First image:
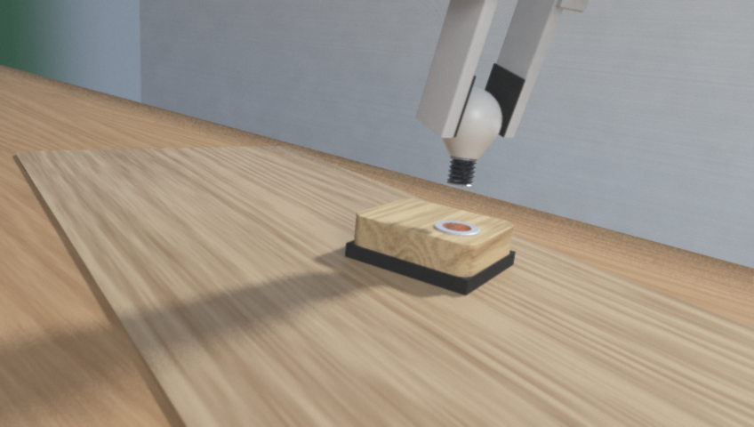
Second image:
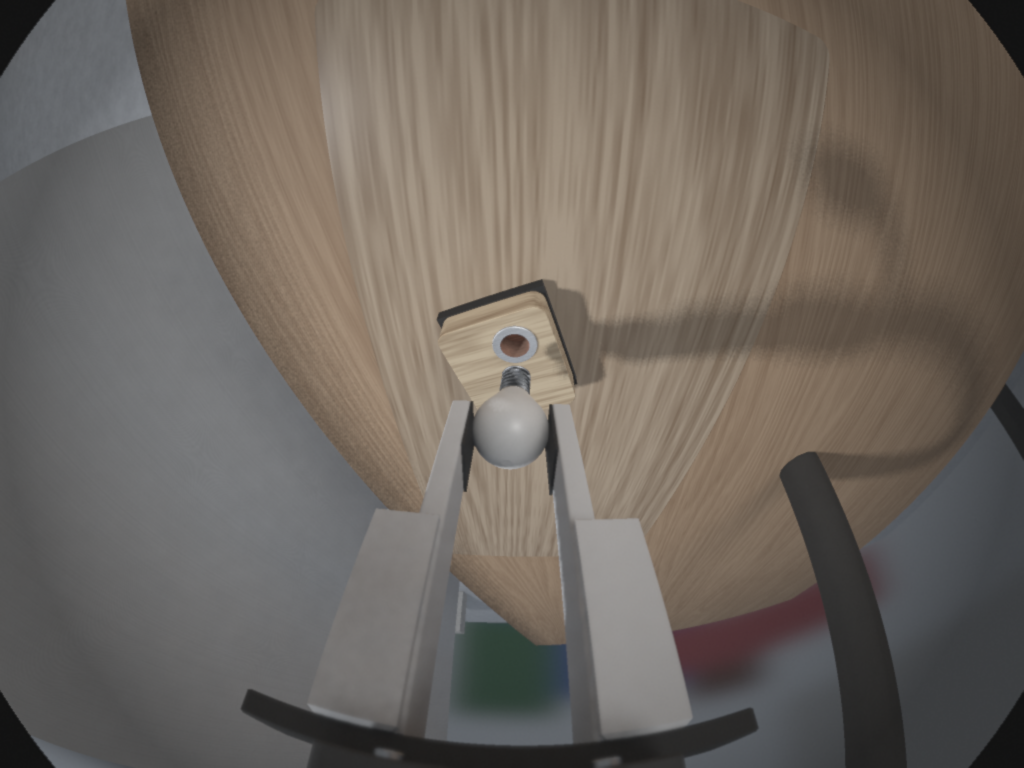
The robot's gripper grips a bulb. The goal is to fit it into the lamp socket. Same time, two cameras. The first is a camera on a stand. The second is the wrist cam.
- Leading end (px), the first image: (459, 184)
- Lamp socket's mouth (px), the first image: (456, 226)
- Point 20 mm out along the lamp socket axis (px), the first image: (461, 188)
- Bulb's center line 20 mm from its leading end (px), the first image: (465, 144)
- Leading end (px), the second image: (516, 375)
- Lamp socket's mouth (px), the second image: (514, 345)
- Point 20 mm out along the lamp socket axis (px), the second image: (514, 371)
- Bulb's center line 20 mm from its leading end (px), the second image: (512, 407)
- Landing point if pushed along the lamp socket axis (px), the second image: (517, 346)
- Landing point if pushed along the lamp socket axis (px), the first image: (454, 226)
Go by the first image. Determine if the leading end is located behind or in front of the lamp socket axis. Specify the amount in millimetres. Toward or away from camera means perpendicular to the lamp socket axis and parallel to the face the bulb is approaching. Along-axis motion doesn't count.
0.4 mm in front
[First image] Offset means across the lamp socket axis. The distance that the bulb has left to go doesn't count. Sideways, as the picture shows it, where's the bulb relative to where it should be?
Too far left
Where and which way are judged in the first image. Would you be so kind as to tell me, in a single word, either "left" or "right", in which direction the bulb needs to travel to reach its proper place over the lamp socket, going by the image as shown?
right
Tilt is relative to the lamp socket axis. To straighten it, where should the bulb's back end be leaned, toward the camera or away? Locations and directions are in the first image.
It should be leaned toward the camera.
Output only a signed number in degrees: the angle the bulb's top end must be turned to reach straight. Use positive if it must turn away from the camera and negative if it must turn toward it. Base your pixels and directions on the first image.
-5
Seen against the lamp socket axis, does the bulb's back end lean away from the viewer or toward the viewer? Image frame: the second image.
Away
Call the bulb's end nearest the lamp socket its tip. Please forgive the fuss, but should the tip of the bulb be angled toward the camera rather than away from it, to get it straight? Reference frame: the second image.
No
